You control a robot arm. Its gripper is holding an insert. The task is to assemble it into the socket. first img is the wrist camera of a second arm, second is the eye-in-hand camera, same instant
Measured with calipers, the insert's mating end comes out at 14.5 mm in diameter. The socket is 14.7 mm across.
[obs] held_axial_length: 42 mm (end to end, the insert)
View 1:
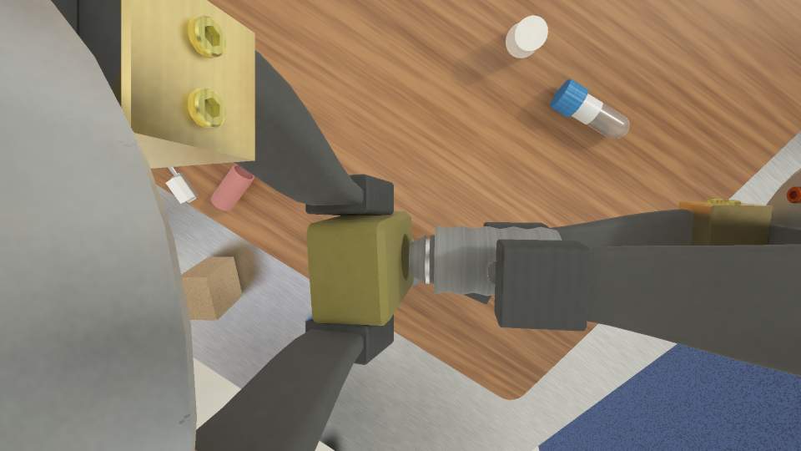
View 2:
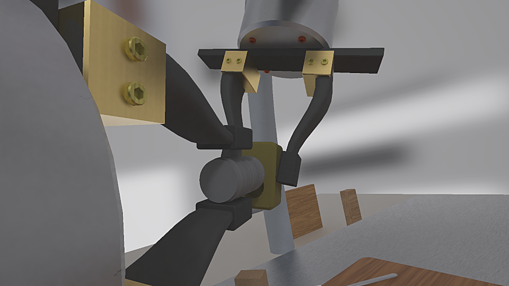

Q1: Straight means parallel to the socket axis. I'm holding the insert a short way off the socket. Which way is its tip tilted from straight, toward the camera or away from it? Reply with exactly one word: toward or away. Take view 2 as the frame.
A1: toward

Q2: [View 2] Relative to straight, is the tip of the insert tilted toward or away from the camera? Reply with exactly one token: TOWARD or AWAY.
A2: TOWARD

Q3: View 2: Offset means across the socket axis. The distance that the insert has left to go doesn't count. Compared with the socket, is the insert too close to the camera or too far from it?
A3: Too close

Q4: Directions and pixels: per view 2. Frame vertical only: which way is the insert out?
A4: Toward the top

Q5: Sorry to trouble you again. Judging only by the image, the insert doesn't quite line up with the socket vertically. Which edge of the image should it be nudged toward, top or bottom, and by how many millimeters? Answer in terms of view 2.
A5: Bottom, 8 mm

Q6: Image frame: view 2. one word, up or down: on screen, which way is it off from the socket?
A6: up

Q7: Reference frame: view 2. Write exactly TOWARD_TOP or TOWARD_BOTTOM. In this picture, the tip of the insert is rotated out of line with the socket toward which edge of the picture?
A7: TOWARD_TOP

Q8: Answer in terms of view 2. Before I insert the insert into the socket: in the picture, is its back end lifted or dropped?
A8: Dropped

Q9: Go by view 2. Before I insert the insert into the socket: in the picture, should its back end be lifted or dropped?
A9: Lifted
